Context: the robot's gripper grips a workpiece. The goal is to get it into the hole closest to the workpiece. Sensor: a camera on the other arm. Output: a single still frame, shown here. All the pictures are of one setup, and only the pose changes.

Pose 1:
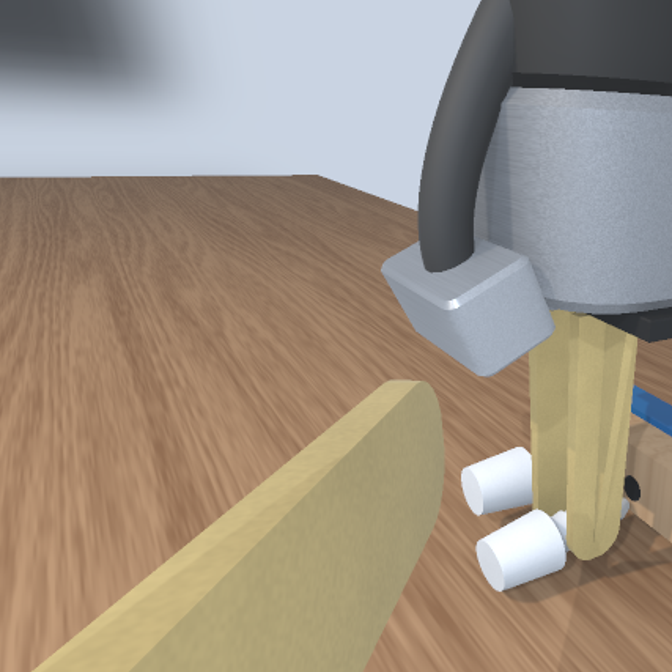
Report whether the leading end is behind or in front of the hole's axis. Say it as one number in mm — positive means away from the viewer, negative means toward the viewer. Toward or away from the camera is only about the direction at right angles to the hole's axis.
4.0
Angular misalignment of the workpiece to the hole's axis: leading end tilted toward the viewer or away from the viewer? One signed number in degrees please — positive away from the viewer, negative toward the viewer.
0
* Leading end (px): (625,503)
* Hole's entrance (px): (631,488)

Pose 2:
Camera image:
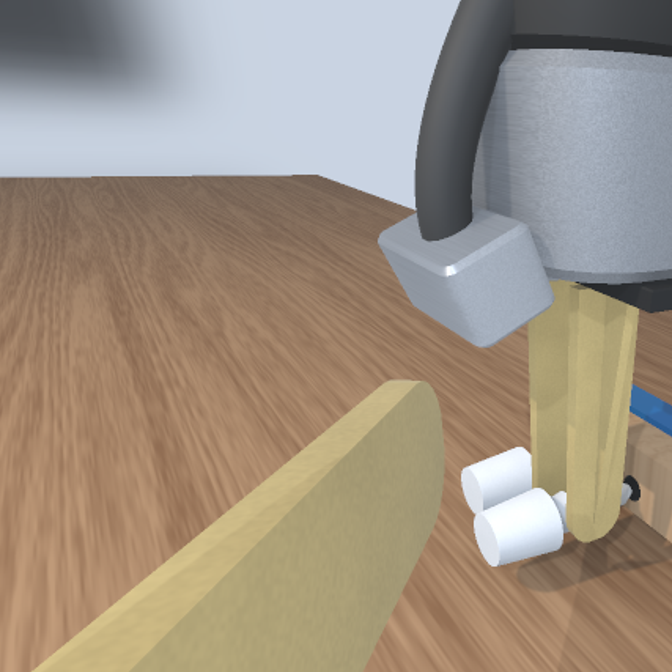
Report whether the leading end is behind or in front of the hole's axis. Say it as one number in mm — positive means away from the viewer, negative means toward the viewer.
0.0
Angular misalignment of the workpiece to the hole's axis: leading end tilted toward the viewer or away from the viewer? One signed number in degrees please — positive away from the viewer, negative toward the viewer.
0
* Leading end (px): (628,489)
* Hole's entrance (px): (631,488)

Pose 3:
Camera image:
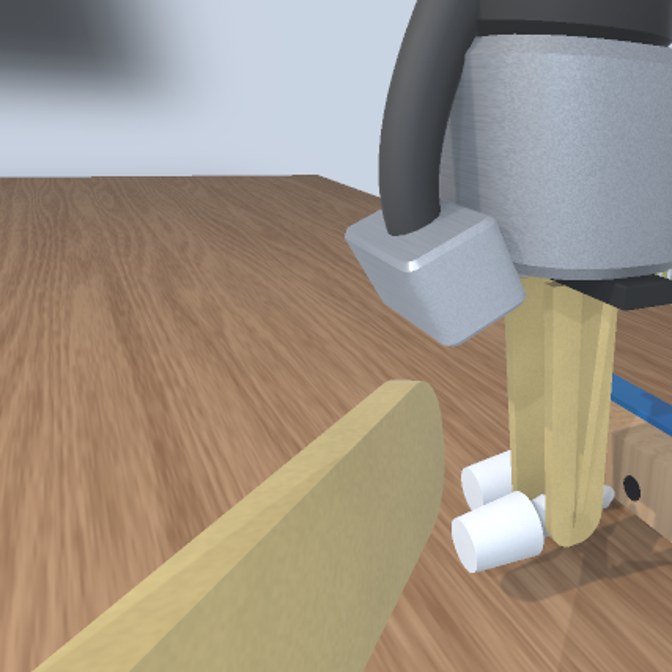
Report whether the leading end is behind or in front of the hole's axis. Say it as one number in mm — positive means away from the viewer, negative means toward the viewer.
-1.2
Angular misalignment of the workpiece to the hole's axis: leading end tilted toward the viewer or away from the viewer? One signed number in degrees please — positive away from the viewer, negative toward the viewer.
1
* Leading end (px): (611,492)
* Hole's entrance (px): (631,488)

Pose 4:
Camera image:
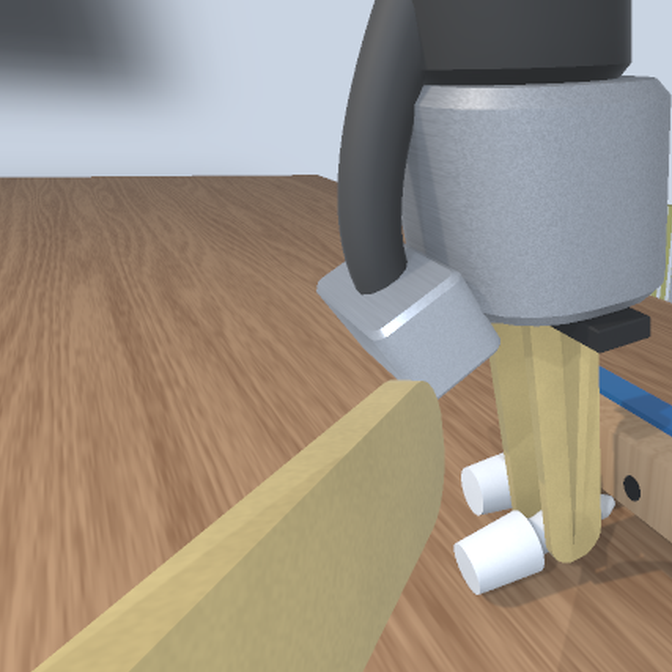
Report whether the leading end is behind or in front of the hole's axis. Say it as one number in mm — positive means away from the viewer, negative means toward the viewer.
0.9
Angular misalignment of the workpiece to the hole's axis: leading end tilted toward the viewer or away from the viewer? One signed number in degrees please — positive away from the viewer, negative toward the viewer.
-4
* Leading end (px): (611,501)
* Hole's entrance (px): (631,488)

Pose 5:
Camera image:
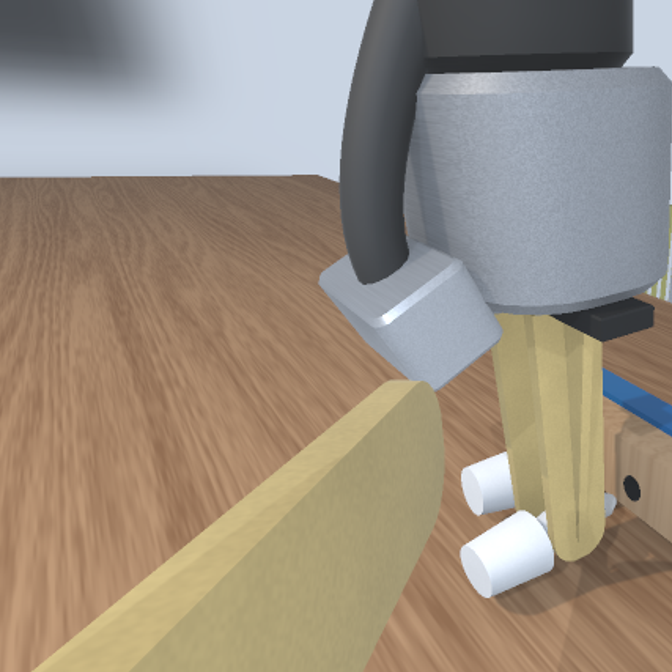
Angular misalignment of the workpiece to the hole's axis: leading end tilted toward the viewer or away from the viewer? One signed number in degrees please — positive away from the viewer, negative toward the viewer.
2
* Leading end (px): (612,499)
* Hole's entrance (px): (631,488)
